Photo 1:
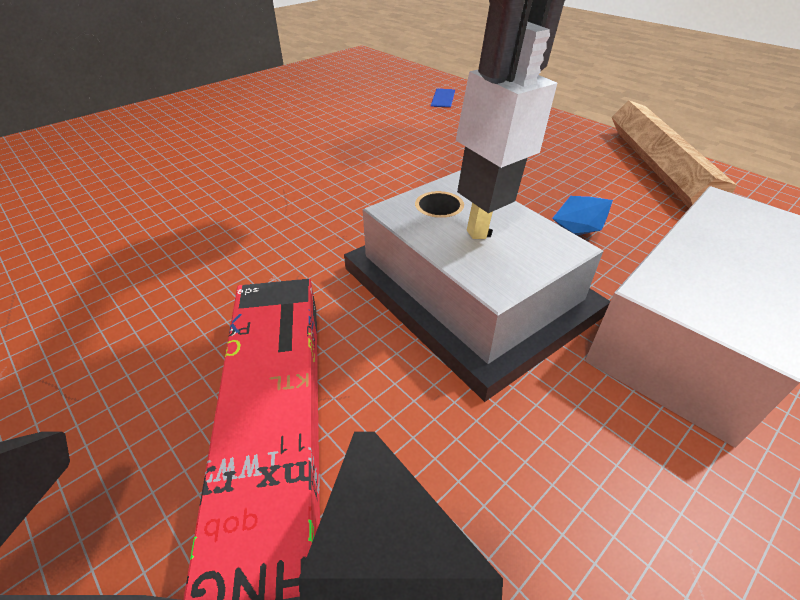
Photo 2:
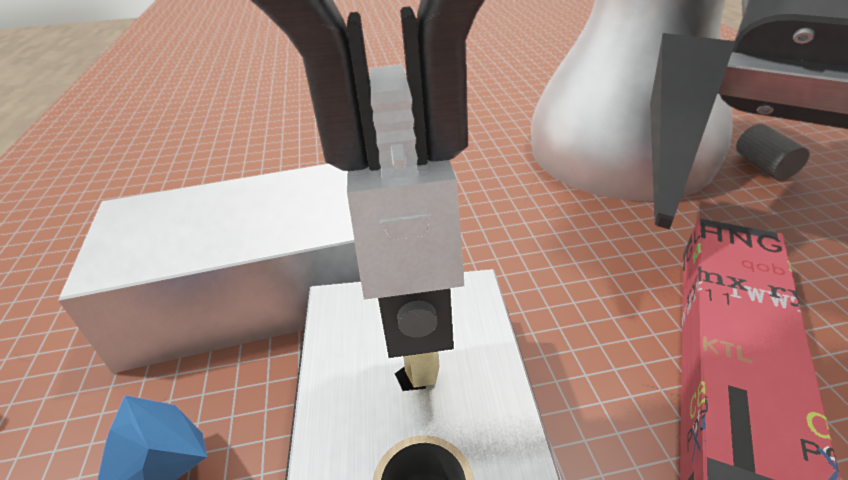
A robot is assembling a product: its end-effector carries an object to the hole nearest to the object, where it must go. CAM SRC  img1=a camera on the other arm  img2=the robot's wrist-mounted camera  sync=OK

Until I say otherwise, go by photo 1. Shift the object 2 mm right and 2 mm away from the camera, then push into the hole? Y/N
No. Tilt the object's top 4° left, pivoting on its tip. Then make that move, and push it straight in.
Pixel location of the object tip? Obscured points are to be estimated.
(477, 233)
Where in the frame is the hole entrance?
(482, 231)
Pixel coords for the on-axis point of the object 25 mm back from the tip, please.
(491, 173)
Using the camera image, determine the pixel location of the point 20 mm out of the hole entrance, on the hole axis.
(489, 184)
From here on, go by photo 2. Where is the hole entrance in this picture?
(412, 376)
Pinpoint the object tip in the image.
(423, 374)
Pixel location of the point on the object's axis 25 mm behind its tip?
(413, 295)
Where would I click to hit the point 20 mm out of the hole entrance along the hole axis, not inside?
(408, 319)
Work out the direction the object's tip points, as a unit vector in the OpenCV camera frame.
[0.08, 0.81, 0.58]
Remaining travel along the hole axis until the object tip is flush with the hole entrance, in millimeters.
0 mm
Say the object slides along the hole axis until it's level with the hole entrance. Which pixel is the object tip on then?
(423, 375)
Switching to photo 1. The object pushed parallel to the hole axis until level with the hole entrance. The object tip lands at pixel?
(477, 234)
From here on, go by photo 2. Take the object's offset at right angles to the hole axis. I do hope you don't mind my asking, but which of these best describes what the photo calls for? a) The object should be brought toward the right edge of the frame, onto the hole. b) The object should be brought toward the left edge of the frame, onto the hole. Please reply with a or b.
b
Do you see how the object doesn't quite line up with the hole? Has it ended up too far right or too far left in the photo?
It's ended up too far right.
